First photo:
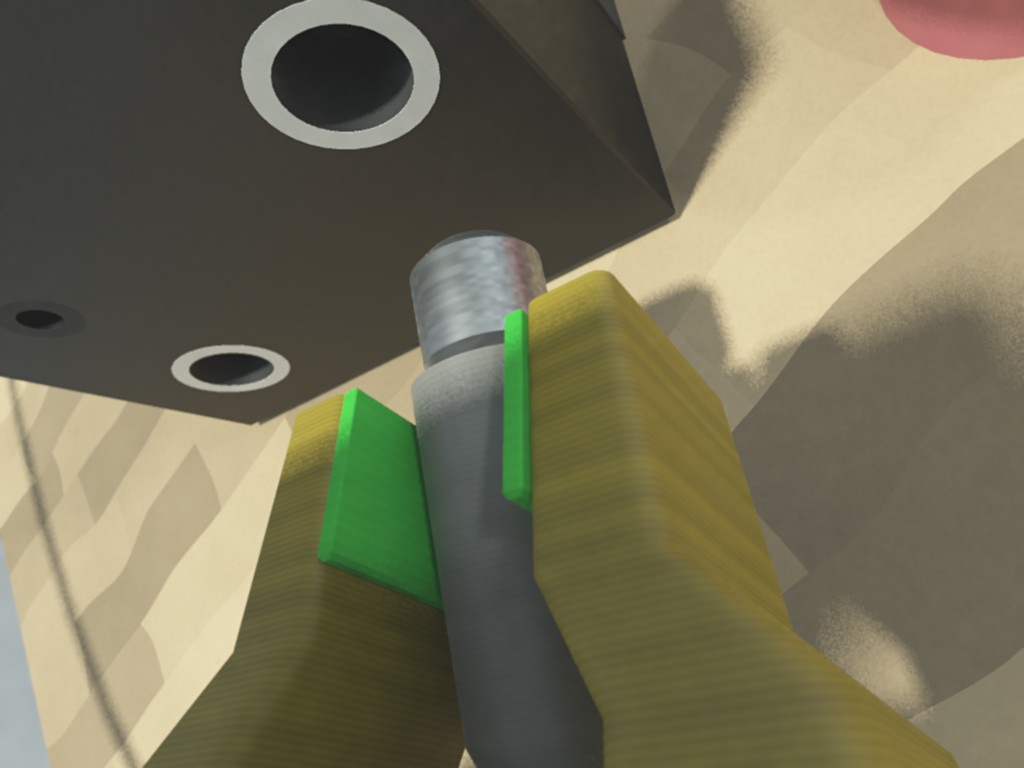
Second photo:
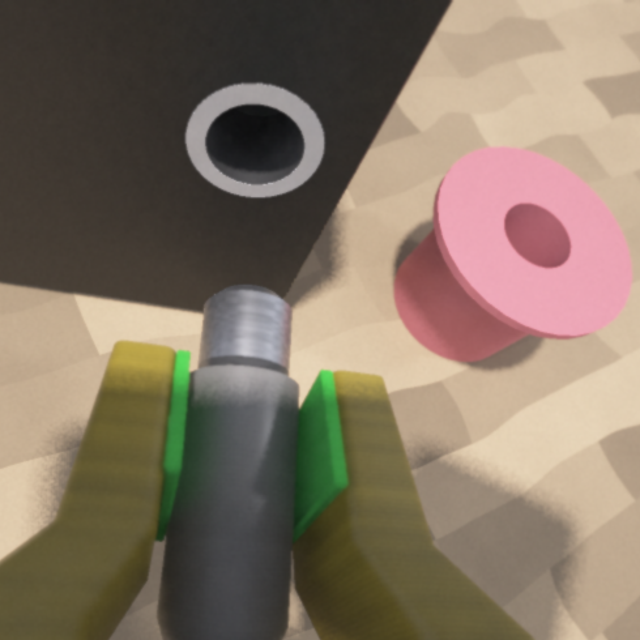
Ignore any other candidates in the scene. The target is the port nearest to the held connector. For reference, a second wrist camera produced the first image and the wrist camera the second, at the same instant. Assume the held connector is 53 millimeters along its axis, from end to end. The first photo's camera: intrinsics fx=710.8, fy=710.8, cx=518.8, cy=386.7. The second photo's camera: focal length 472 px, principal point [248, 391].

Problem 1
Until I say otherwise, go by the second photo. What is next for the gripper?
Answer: Tilt the held connector's tail end 2.2° nearer to the camera, pivoting on its tip. Shift the held connector 0.8 mm to the left and 13.5 mm nearer to the camera. Then slide it straight in.

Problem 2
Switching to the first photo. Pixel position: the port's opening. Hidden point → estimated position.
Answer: [344, 82]

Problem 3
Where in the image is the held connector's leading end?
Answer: [472, 255]

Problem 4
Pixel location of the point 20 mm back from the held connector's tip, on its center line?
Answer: [507, 436]

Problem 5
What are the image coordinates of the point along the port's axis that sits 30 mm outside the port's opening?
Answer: [374, 349]

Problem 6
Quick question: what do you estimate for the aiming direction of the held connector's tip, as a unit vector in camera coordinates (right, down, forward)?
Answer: [-0.19, -0.93, 0.32]

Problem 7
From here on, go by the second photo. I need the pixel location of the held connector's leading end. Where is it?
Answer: [249, 300]

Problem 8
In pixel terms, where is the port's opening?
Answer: [254, 148]

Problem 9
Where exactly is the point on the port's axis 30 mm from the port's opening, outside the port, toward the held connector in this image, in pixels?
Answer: [240, 342]

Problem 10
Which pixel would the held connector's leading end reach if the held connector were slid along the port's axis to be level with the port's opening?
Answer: [255, 213]

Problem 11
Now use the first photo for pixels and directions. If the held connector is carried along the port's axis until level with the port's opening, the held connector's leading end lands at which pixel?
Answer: [450, 132]
